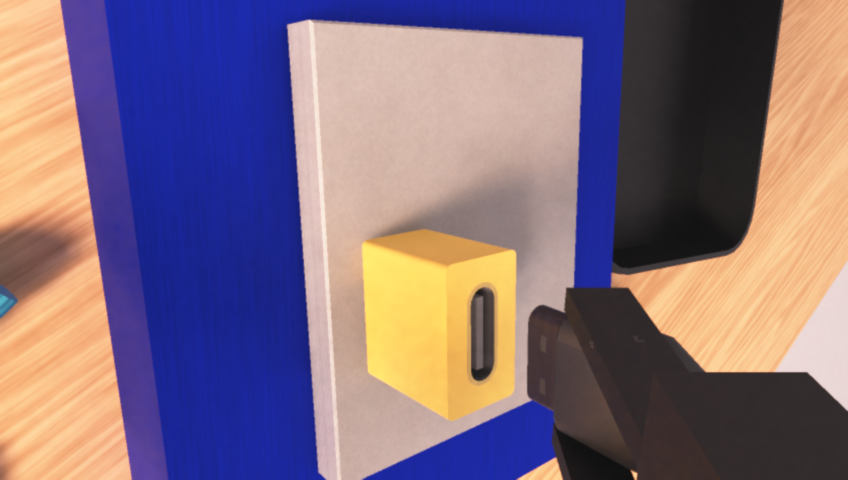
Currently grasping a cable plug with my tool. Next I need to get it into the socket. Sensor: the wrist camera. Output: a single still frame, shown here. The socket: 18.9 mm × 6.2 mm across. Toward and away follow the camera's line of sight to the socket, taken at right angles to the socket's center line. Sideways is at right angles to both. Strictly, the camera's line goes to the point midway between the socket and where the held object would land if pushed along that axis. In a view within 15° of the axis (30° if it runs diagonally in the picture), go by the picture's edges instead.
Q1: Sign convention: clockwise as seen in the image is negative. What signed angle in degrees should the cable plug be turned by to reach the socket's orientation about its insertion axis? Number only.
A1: -2.8
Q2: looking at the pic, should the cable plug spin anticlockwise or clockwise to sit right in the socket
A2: clockwise
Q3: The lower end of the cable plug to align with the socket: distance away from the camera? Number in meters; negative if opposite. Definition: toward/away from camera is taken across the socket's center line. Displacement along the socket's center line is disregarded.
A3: -0.0018
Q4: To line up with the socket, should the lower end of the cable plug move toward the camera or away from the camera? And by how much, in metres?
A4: 0.0018 m toward
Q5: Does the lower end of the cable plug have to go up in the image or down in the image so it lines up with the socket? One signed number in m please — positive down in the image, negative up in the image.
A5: +0.0006
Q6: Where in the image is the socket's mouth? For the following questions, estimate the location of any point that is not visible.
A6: (482, 334)
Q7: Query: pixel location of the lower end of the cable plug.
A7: (537, 352)
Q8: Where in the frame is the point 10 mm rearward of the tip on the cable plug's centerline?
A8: (583, 373)
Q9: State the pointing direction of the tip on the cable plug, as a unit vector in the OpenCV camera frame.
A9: [-0.62, -0.21, 0.76]
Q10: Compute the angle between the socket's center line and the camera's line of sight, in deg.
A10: 48.0
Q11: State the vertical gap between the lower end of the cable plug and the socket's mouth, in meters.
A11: 0.0119
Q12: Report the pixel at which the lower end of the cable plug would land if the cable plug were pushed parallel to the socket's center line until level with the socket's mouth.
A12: (489, 333)
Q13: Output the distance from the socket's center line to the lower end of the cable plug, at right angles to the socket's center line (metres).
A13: 0.0019
